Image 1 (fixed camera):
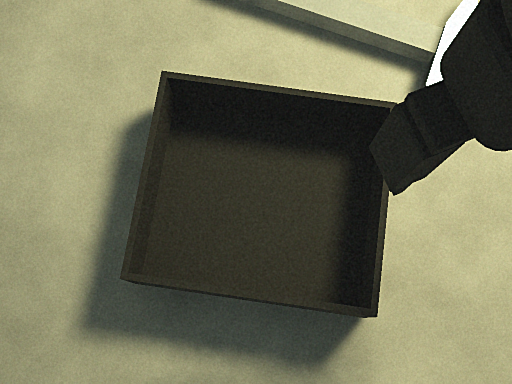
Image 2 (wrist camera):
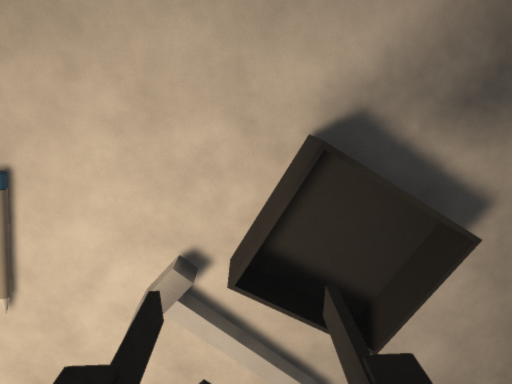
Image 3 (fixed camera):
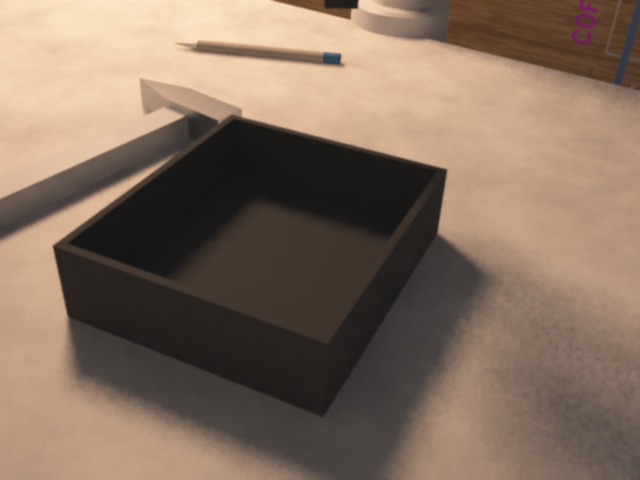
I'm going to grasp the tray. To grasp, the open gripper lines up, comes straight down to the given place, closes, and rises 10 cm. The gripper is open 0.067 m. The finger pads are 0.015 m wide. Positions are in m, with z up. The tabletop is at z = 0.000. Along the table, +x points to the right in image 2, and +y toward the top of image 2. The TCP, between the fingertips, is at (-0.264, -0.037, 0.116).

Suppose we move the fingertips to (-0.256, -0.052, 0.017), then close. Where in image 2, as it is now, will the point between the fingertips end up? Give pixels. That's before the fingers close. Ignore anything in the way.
(256, 229)

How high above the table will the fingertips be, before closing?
0.017 m

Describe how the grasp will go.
It's held firmly, and lifts cleanly.
